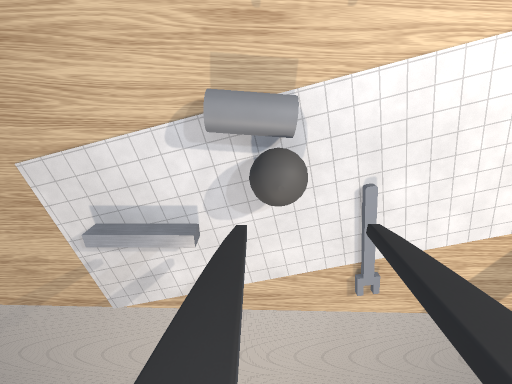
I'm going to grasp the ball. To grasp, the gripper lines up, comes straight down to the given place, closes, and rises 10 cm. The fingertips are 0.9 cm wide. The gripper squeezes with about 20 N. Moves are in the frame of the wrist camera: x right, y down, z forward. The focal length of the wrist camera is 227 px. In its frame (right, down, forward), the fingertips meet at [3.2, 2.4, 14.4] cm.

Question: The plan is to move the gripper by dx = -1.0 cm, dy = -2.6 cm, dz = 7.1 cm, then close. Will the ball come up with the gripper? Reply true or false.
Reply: false
